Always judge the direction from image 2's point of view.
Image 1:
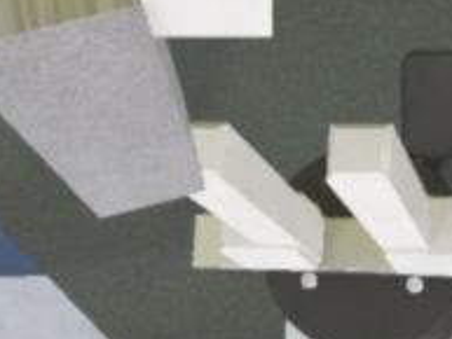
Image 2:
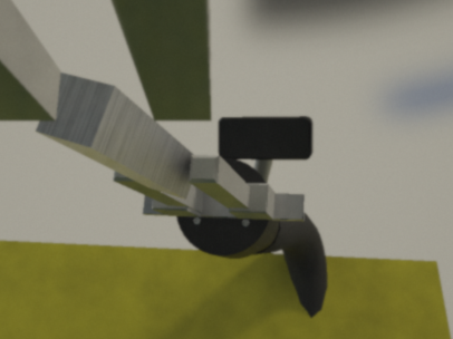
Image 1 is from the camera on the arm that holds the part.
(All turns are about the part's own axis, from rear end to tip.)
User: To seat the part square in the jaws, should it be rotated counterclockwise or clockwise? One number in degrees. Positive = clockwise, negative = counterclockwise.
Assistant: -14.9

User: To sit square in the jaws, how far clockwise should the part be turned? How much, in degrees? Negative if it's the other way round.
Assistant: -14.9
